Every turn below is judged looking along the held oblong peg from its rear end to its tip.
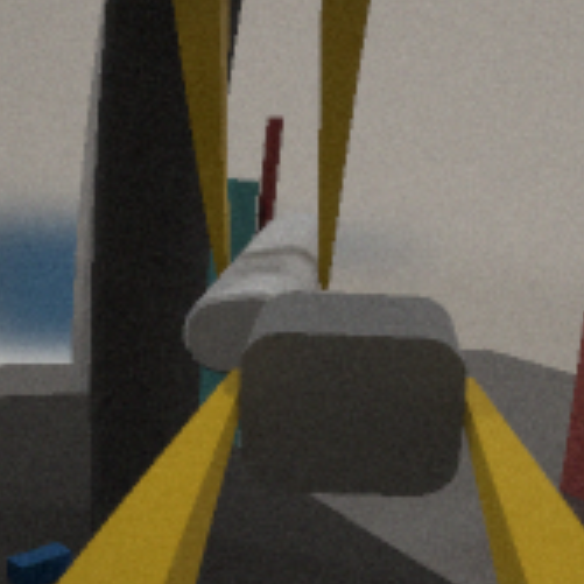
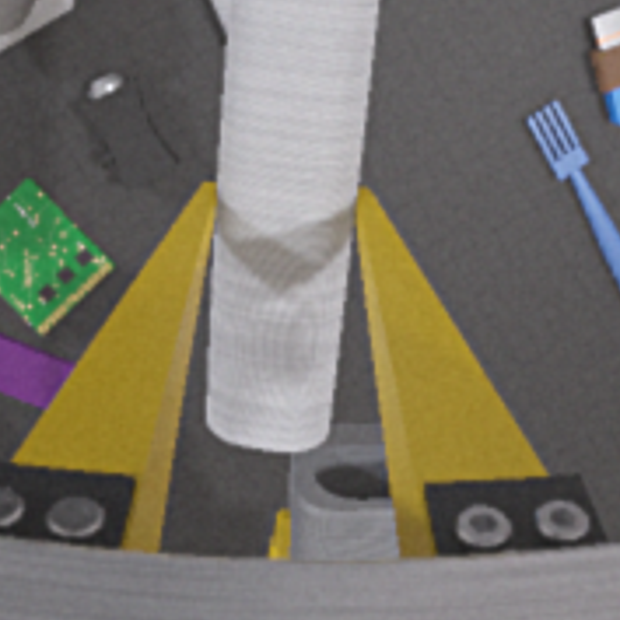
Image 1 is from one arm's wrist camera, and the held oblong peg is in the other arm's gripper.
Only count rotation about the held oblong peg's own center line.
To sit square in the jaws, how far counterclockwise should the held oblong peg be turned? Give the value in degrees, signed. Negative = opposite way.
9
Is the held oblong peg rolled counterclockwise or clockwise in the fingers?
Clockwise
